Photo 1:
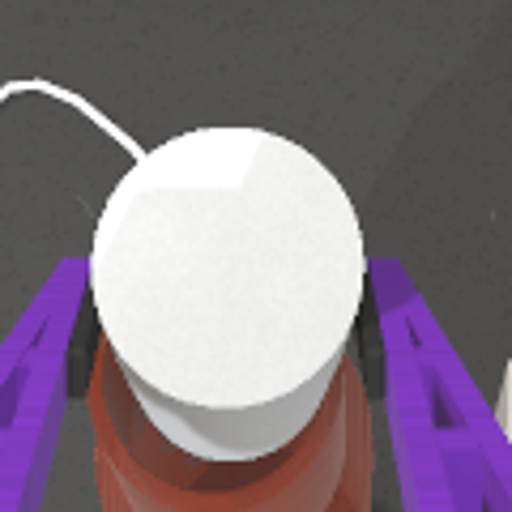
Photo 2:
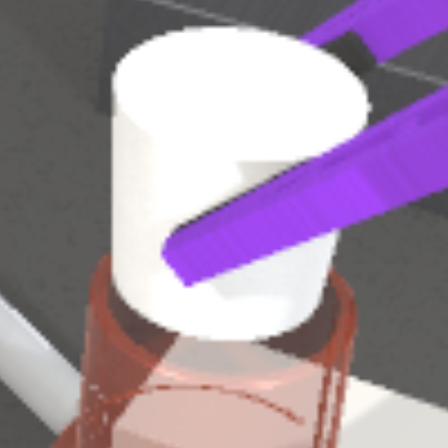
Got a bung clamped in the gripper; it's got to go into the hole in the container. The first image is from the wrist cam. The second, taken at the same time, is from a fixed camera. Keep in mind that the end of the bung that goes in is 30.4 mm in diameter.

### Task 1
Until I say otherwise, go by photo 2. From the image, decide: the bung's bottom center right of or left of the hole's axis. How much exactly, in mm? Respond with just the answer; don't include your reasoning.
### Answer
1.2 mm left
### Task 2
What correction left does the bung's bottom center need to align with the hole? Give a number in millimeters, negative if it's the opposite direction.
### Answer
-1.2
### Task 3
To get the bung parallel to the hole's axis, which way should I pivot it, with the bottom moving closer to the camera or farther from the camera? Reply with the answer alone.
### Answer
farther
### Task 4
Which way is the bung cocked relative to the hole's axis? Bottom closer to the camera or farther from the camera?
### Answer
closer
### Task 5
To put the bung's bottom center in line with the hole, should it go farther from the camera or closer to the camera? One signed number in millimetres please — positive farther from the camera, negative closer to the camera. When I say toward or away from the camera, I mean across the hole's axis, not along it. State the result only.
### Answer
-2.5
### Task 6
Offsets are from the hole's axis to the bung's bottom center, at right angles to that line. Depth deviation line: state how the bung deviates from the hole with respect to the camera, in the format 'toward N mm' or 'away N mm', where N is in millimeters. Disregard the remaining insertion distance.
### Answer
away 2.5 mm
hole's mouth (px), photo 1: (214, 359)
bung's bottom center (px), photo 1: (231, 344)
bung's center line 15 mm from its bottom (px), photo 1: (229, 300)
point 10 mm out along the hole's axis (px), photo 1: (208, 332)
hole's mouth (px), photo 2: (223, 299)
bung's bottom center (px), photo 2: (216, 278)
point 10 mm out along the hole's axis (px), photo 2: (231, 238)
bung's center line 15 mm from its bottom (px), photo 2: (229, 183)
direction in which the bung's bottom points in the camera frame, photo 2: [-0.05, 0.84, 0.54]
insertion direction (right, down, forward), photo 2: [-0.04, 0.81, 0.59]
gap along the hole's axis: 1.3 mm
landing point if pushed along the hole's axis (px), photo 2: (215, 286)
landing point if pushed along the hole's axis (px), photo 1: (232, 347)
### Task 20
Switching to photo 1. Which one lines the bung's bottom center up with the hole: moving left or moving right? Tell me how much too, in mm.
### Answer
2.6 mm left
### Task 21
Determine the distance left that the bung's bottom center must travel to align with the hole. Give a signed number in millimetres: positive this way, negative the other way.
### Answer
2.6
